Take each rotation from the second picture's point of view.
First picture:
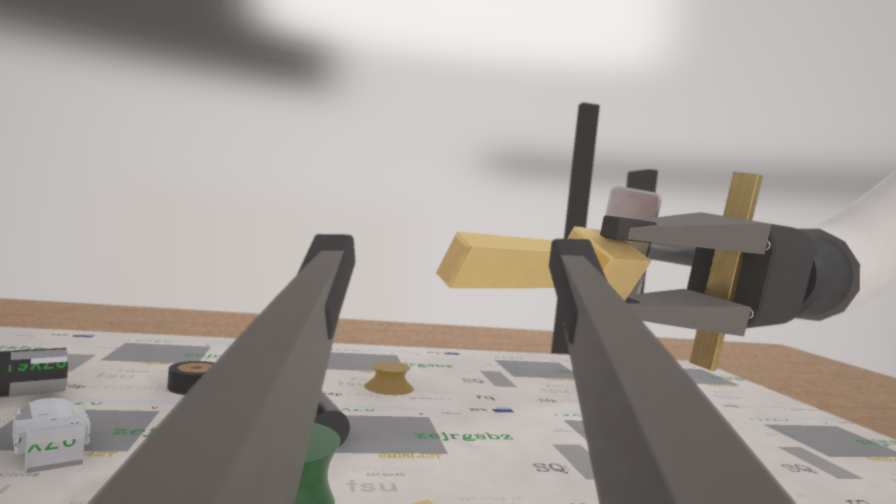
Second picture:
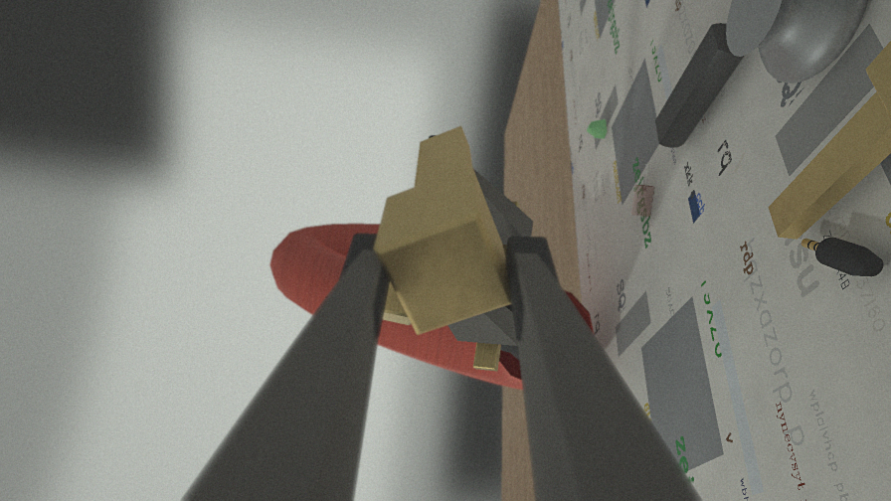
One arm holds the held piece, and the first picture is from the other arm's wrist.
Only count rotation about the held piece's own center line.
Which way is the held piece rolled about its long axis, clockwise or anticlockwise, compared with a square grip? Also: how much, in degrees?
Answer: Anticlockwise, 22°
